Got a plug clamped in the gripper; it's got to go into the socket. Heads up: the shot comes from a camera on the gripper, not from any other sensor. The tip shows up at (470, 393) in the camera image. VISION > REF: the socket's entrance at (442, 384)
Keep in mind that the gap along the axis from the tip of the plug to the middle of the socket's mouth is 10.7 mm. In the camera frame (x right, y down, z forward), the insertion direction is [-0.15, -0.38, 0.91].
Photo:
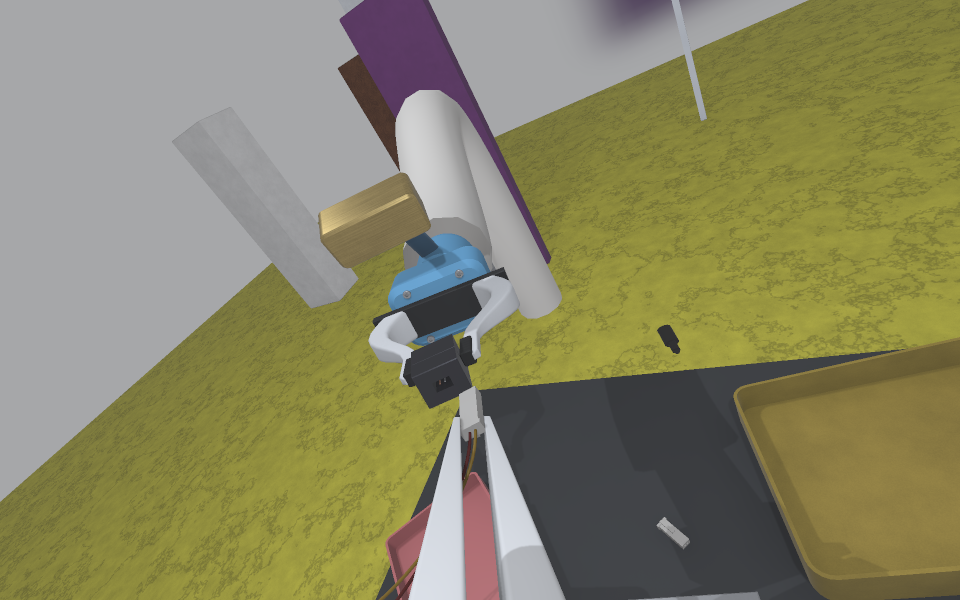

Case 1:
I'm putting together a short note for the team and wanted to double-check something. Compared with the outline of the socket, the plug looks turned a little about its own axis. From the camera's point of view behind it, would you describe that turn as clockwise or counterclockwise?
Counterclockwise

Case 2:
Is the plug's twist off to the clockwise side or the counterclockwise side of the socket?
counterclockwise

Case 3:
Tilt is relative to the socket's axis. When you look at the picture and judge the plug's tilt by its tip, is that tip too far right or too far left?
The tip is too far right.

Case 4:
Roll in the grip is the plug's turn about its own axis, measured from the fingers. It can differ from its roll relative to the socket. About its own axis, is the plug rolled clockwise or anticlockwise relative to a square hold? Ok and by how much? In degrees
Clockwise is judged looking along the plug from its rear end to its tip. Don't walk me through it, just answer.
31° anticlockwise

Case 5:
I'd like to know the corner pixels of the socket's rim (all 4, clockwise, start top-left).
(431, 383), (449, 375), (453, 385), (436, 392)

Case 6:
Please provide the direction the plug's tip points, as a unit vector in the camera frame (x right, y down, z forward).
[-0.06, -0.42, 0.90]

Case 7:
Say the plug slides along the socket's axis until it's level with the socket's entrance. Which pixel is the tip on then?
(467, 380)
